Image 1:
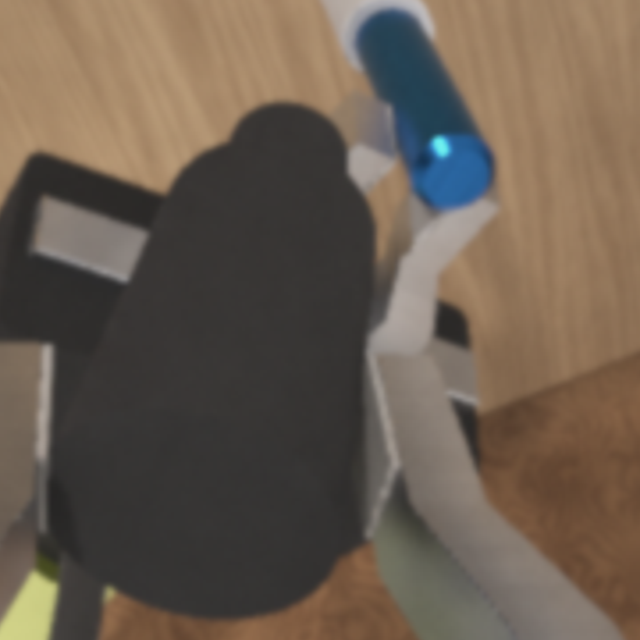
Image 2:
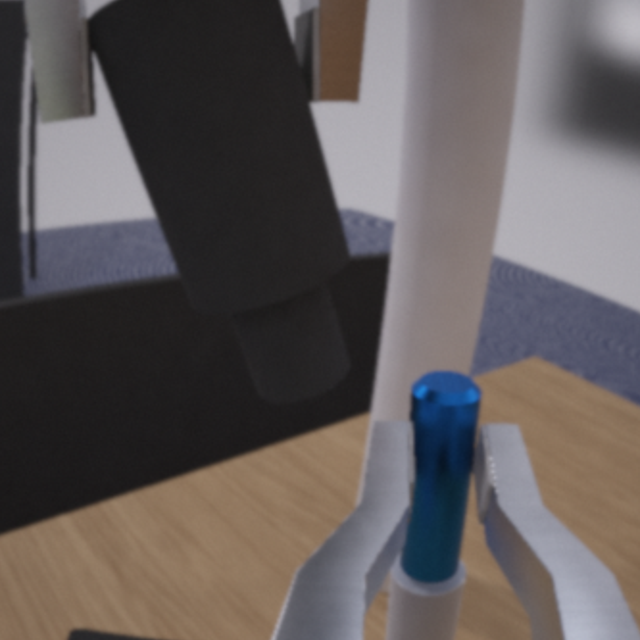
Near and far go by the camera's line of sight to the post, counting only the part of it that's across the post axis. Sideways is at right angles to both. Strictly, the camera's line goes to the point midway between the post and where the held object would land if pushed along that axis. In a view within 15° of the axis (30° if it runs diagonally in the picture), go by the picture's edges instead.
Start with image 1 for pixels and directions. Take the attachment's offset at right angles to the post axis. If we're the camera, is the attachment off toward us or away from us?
toward us
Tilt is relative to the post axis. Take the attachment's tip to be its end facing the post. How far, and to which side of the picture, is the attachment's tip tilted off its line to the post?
13.6° to the right
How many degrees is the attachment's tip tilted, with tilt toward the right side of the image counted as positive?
13.6°
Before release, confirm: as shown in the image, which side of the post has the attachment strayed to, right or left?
Left
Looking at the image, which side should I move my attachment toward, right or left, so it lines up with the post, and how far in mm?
Right, 26.6 mm
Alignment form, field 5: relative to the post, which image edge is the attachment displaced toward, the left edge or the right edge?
Left edge
